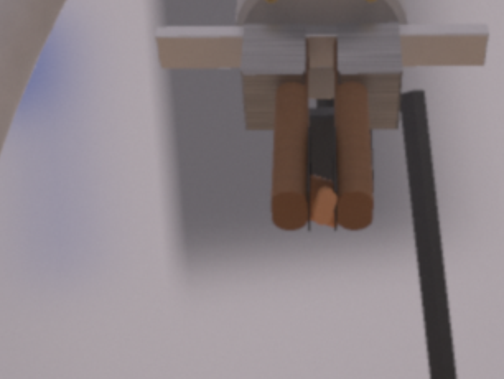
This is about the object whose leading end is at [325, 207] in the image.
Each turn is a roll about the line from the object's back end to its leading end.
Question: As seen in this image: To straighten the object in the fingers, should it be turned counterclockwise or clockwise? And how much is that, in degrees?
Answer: 18 degrees counterclockwise
